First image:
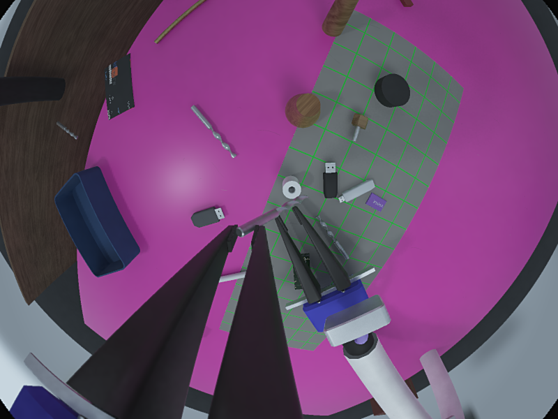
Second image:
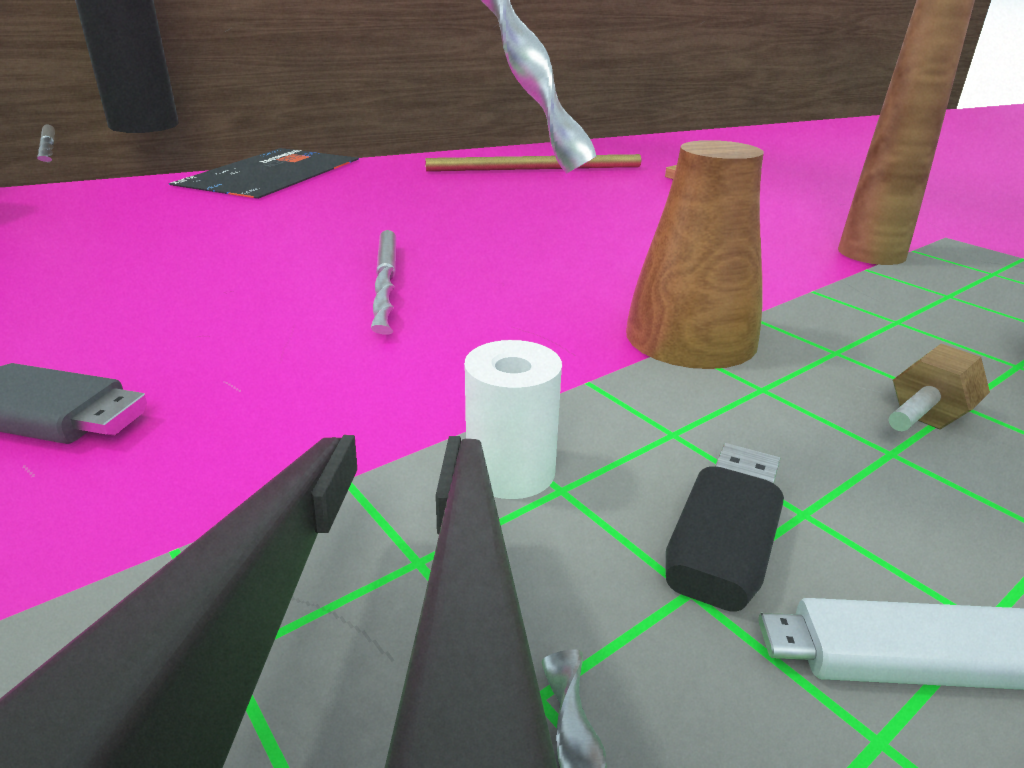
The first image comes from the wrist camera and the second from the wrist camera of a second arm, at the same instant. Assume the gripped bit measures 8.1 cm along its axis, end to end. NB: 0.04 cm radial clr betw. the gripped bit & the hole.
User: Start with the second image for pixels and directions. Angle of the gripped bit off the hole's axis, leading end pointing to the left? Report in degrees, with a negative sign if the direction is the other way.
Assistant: -30

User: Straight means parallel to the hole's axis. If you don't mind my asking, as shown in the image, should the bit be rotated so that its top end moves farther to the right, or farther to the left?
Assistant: Its top end should move 30° farther to the right.

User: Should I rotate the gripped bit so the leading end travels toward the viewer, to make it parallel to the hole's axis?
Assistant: No

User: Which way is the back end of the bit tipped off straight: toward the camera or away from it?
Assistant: The back end is tipped away from the camera.
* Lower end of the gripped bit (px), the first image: (305, 196)
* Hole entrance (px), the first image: (291, 190)
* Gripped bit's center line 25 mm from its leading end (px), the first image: (290, 204)
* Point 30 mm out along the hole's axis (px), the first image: (293, 198)
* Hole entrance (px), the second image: (513, 362)
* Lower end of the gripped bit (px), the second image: (581, 165)
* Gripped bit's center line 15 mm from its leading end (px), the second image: (540, 83)
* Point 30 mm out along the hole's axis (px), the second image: (516, 217)
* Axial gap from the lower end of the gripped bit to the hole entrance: 39.6 mm
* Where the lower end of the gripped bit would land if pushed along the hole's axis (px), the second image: (568, 365)
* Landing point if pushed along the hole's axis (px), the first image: (301, 185)

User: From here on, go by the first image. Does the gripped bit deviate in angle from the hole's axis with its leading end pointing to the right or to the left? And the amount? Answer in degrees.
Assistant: Right, 33 deg

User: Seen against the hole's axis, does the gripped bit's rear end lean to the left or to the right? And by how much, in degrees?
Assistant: Left, 33 deg
